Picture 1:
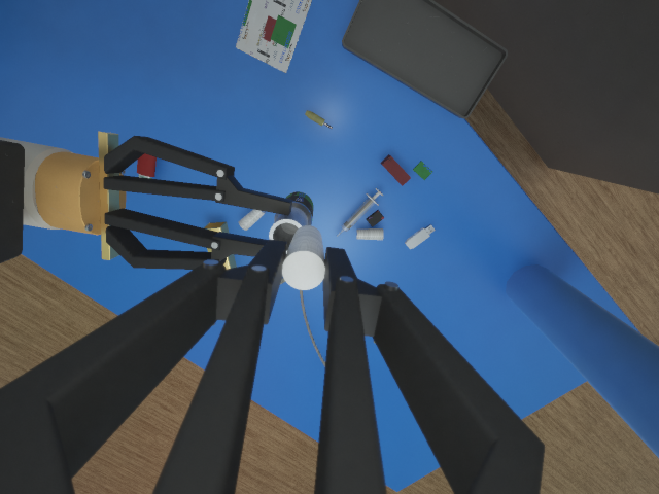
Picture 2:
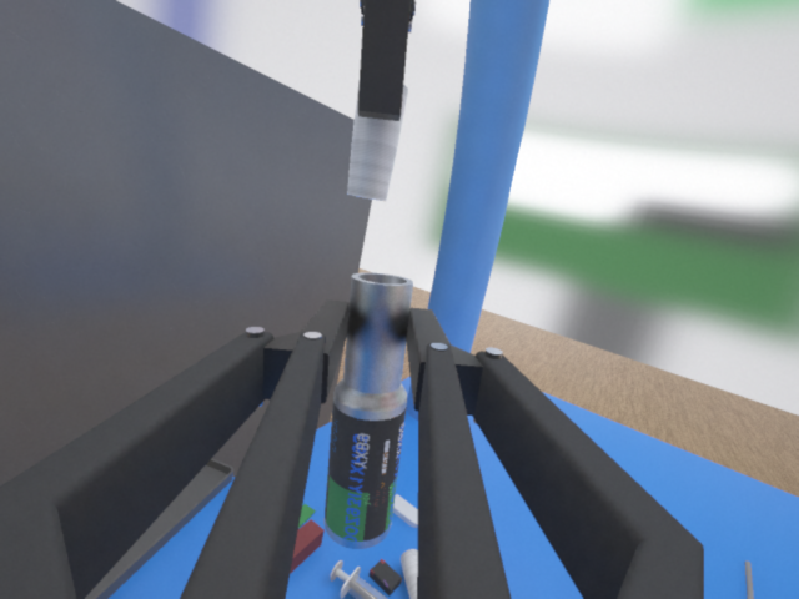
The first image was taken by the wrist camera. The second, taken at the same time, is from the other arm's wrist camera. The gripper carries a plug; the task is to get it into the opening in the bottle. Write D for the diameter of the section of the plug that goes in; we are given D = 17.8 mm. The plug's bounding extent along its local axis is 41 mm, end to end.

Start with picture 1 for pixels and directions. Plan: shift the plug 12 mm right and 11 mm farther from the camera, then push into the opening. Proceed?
Not yet. That move goes the wrong way. Tilt the plug's back end 4° closer to the camera, pivoting on its leading end. Shift the plug 12 mm left and 11 mm farther from the camera. Then push it straight in.
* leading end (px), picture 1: [307, 238]
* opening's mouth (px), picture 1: [287, 236]
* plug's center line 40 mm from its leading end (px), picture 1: [303, 269]
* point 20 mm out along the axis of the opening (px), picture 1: [283, 246]
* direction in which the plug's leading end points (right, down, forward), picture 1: [-0.02, -0.36, 0.93]
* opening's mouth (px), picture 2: [382, 278]
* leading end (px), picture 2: [366, 197]
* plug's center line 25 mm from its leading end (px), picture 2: [376, 131]
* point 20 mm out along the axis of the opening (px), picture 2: [388, 226]
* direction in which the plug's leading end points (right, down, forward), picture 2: [-0.18, 0.96, 0.22]
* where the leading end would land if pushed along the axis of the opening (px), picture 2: [360, 270]
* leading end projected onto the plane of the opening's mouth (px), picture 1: [309, 226]
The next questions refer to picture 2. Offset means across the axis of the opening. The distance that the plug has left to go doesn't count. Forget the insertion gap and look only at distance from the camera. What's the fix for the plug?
Move it toward the camera.
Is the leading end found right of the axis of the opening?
no
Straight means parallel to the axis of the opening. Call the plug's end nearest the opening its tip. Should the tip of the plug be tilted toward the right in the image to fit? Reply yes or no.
yes
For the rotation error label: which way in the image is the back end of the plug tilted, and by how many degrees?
Right, 4°
